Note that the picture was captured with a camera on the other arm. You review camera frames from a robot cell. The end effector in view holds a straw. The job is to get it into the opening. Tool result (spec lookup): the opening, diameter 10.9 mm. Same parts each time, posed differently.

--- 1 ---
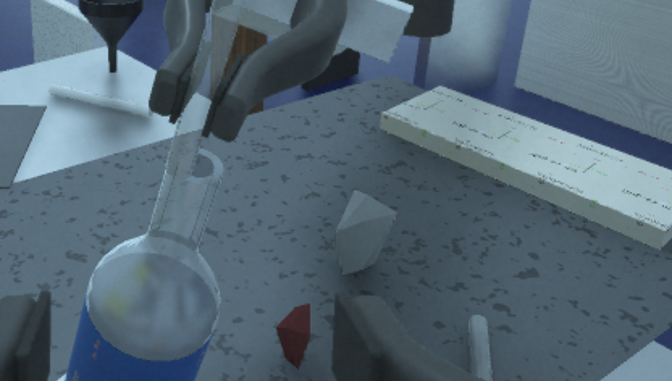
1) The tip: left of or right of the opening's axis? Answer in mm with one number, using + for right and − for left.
-4.6

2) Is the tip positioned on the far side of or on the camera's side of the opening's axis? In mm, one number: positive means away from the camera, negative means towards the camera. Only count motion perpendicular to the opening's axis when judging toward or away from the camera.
-4.5

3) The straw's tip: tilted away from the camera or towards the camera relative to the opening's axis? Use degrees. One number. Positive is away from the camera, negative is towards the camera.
0

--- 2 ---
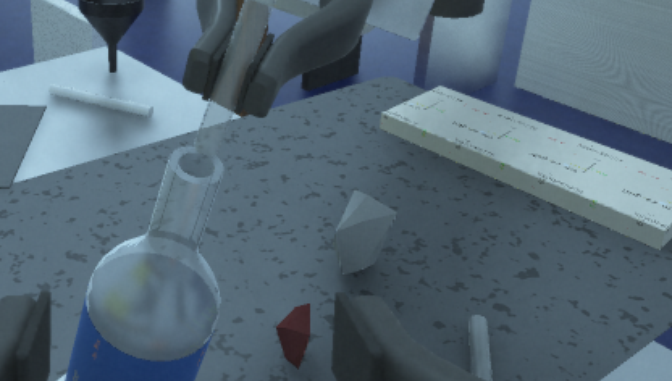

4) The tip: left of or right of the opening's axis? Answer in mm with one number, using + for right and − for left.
1.2

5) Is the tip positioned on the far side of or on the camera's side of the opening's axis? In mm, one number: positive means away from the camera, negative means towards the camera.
7.1

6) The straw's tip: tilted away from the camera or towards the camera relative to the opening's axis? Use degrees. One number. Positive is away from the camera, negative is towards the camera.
-2

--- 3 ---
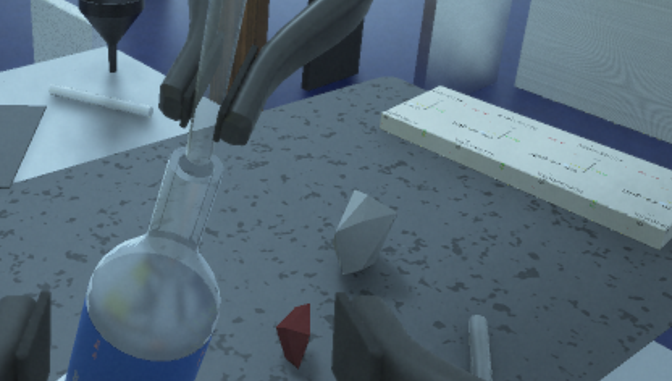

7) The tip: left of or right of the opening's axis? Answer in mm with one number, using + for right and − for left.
-0.2

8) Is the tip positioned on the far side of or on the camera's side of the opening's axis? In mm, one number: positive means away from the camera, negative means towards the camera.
0.1

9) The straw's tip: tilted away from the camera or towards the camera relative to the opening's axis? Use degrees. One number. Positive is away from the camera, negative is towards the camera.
23

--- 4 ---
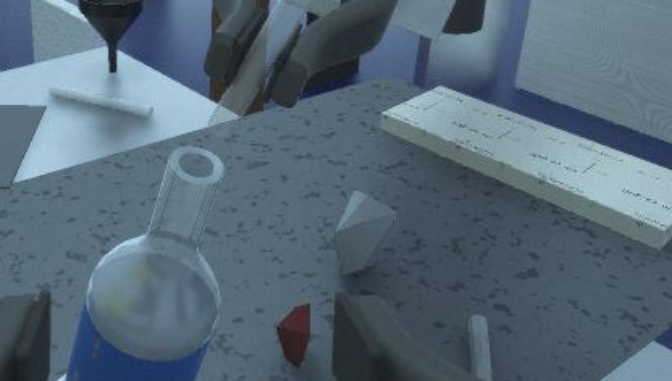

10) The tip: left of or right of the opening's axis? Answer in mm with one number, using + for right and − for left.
3.2

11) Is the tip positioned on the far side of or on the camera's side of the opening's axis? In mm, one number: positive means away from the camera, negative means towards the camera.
6.1

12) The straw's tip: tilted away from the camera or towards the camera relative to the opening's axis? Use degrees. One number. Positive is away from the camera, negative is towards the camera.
2

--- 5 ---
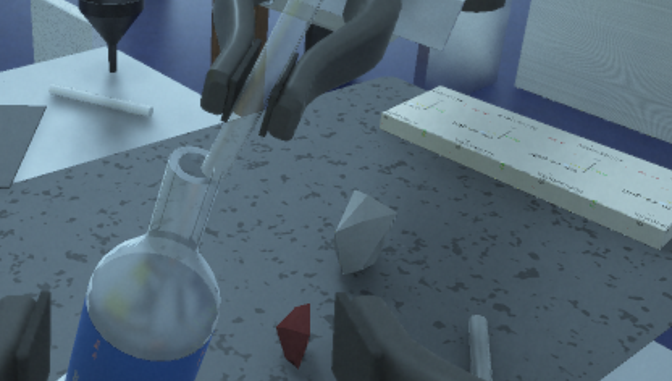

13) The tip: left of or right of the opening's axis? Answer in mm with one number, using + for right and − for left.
5.4

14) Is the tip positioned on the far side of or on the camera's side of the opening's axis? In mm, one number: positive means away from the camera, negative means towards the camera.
-3.9

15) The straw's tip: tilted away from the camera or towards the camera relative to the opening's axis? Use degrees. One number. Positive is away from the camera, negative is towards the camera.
-9

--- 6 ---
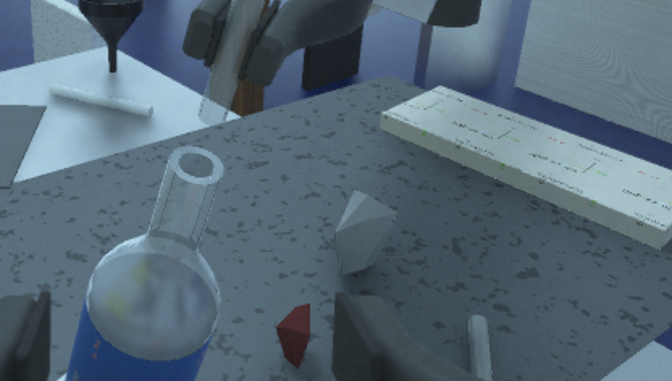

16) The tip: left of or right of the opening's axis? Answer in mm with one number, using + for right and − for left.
0.0

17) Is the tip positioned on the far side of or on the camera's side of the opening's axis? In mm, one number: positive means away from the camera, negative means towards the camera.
0.0

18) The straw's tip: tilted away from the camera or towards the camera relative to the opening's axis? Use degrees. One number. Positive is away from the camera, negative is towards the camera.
0

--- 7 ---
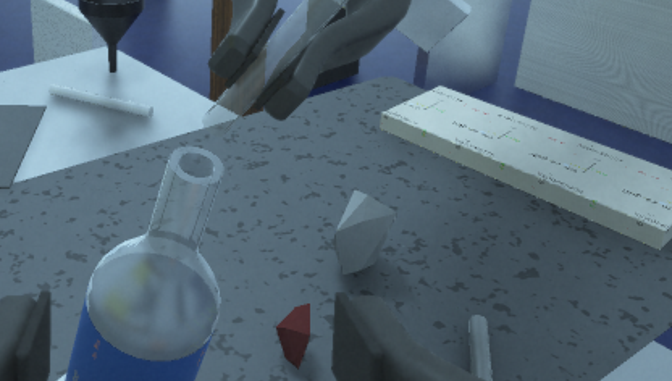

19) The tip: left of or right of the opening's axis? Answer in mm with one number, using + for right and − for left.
1.4

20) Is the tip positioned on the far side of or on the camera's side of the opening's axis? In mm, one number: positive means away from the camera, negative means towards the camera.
1.0

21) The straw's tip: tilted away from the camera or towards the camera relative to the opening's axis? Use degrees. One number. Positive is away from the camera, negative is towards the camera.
10
